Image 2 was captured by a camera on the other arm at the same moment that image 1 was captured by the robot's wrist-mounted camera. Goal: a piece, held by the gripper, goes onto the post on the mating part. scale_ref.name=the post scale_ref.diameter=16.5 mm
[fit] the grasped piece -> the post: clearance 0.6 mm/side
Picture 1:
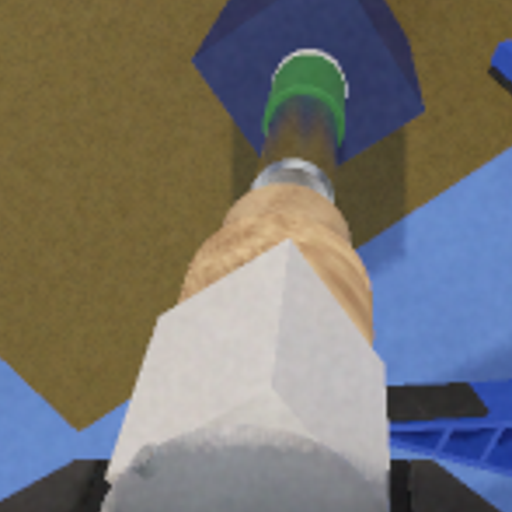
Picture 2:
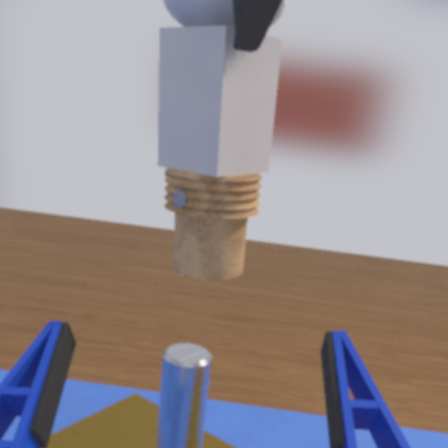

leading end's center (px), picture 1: (285, 244)
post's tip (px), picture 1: (292, 202)
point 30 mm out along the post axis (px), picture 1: (283, 268)
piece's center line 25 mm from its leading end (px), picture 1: (275, 322)
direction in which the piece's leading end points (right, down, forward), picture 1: [0.00, -0.54, 0.84]
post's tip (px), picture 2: (187, 352)
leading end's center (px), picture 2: (208, 269)
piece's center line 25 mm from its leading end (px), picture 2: (213, 187)
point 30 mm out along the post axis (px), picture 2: (195, 265)
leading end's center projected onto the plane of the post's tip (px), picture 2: (199, 352)
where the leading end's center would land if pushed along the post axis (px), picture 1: (294, 182)
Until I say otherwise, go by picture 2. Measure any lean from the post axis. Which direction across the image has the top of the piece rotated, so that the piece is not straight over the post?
Left
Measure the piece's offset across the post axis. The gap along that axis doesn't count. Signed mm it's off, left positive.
-4 mm
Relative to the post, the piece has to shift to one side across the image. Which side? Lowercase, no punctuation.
left
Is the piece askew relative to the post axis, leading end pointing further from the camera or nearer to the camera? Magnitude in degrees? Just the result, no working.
1° further
